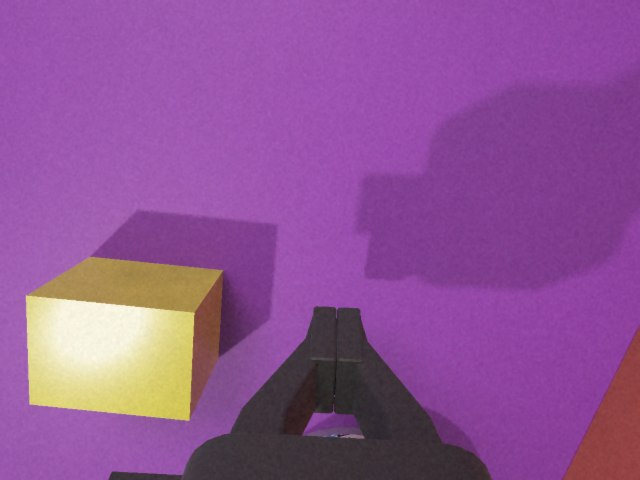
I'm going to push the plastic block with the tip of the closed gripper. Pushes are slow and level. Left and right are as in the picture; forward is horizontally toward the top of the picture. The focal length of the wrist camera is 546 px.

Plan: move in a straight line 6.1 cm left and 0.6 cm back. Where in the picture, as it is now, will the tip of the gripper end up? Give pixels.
(152, 346)

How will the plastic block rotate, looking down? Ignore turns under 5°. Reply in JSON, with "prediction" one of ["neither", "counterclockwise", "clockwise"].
{"prediction": "neither"}
